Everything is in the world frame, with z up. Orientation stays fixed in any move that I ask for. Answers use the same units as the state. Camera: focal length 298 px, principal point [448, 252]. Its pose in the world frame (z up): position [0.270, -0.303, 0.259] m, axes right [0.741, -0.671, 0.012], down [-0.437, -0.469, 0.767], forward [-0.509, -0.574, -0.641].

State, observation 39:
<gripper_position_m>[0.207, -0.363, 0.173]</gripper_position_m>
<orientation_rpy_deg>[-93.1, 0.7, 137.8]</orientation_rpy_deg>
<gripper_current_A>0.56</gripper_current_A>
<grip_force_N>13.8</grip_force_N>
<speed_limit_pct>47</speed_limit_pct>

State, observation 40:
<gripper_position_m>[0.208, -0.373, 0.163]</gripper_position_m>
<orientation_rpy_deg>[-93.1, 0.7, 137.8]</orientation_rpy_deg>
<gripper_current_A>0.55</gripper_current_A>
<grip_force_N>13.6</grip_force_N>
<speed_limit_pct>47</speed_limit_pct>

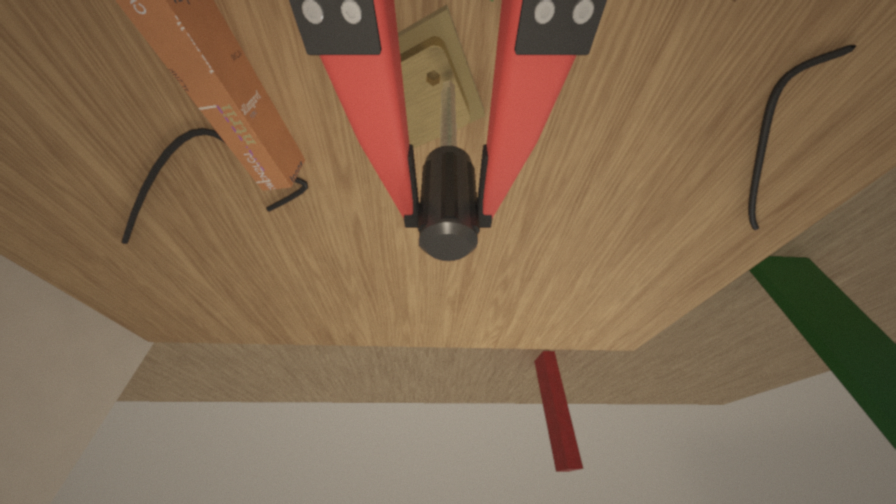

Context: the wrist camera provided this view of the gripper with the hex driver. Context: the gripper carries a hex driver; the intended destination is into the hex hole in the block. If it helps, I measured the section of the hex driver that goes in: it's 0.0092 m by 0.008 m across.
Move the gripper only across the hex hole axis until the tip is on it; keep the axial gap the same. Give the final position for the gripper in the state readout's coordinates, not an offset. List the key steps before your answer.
Now at [0.208, -0.373, 0.163]
Move by [-0.007, 0.008, 0.000]
x: 0.208 - 0.007 = 0.201
y: -0.373 + 0.008 = -0.365
z: 0.163 + 0.000 = 0.163
So: [0.201, -0.365, 0.163]

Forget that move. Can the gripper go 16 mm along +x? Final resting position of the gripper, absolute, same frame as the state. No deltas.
[0.224, -0.373, 0.163]

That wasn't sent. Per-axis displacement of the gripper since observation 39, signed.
[0.001, -0.010, -0.010]
